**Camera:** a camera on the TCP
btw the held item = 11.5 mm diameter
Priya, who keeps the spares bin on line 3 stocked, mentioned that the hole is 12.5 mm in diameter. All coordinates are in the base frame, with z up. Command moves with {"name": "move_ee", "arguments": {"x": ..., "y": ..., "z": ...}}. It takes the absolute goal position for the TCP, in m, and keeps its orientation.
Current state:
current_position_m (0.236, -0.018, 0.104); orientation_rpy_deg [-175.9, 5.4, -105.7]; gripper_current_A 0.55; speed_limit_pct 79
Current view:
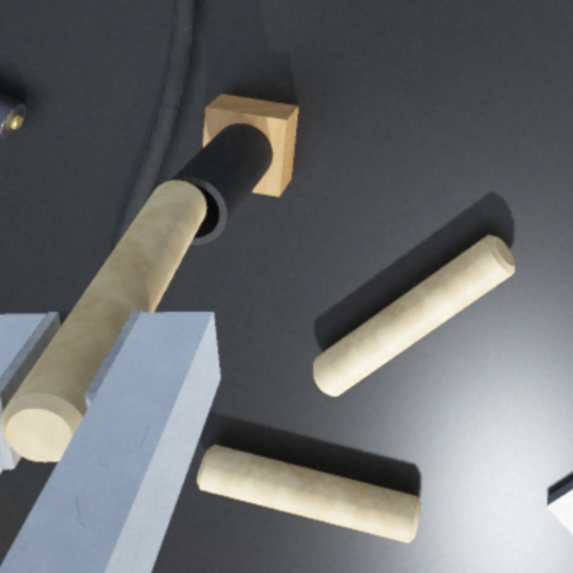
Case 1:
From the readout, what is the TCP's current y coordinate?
-0.018 m
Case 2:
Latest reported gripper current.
0.55 A
